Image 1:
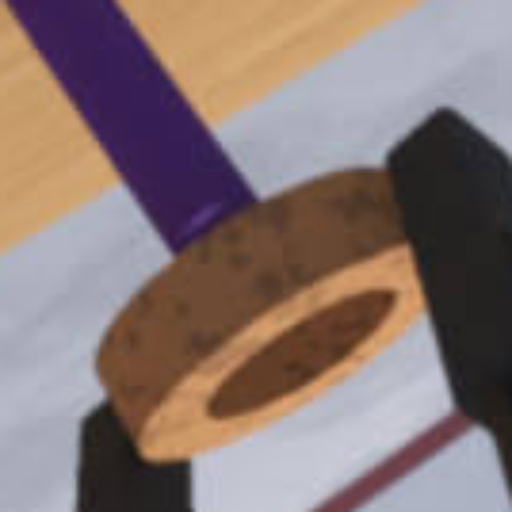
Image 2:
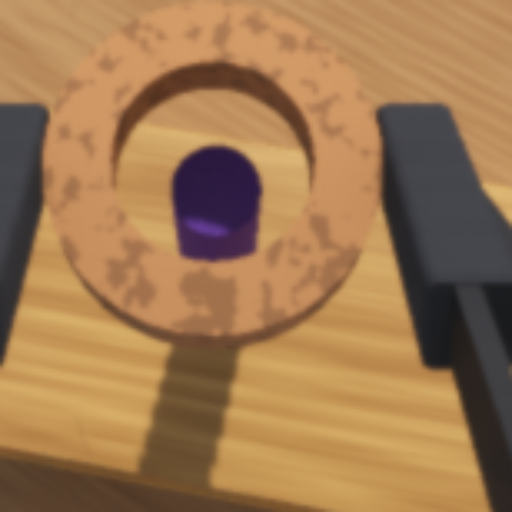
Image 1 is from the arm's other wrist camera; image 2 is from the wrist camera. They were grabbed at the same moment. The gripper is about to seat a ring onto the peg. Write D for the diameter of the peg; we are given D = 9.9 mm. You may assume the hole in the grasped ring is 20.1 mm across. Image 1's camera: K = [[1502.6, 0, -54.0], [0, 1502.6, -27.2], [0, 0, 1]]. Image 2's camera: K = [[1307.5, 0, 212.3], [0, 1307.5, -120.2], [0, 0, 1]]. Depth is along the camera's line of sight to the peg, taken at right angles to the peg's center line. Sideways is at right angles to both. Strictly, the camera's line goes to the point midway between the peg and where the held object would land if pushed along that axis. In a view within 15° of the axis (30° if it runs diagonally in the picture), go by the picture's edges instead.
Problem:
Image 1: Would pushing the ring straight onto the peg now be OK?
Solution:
Yes. It's lined up and straight, so slide it straight on.
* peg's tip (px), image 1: [215, 227]
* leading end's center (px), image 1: [249, 278]
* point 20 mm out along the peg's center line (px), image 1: [340, 409]
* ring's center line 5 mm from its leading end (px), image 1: [280, 324]
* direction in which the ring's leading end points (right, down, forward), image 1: [-0.45, -0.71, 0.54]
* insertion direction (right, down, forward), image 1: [-0.45, -0.70, 0.55]
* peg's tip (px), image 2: [216, 189]
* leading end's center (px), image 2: [212, 181]
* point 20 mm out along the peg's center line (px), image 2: [214, 131]
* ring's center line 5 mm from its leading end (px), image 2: [212, 167]
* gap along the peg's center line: 6.3 mm
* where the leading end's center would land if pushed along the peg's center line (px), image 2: [213, 197]
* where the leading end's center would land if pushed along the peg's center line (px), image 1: [212, 224]

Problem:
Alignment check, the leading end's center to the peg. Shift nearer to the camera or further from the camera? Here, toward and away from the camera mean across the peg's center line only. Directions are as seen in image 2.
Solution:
further

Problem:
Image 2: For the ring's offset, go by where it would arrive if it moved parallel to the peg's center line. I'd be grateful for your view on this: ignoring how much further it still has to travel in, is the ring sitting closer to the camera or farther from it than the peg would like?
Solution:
closer
